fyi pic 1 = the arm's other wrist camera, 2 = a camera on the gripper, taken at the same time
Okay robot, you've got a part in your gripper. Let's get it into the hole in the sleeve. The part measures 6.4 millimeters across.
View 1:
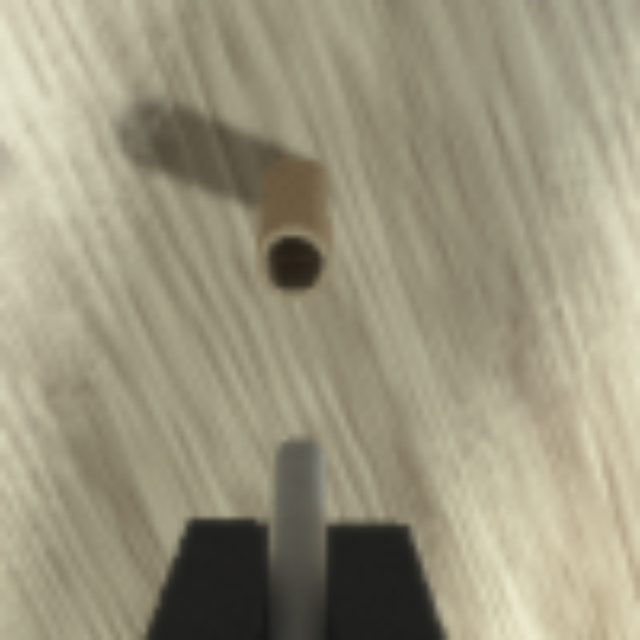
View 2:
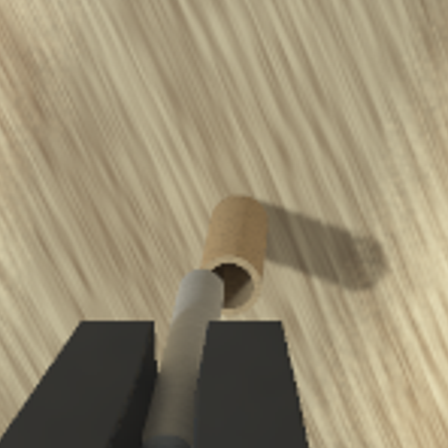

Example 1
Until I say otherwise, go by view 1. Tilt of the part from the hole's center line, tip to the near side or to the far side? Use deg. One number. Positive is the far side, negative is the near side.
0
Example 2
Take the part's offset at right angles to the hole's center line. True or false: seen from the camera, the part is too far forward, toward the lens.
False
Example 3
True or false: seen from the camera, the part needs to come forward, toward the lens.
True
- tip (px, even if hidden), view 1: (300, 456)
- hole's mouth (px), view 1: (293, 264)
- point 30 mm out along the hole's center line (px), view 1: (290, 350)
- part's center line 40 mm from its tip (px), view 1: (296, 624)
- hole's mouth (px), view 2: (229, 286)
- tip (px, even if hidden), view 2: (202, 287)
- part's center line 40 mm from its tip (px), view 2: (176, 413)
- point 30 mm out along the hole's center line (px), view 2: (217, 360)
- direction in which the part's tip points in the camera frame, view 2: [0.00, -0.43, 0.90]
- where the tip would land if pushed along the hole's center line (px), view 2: (217, 212)
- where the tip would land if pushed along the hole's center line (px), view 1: (302, 351)
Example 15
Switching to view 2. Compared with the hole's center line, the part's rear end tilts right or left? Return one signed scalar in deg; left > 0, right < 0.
0
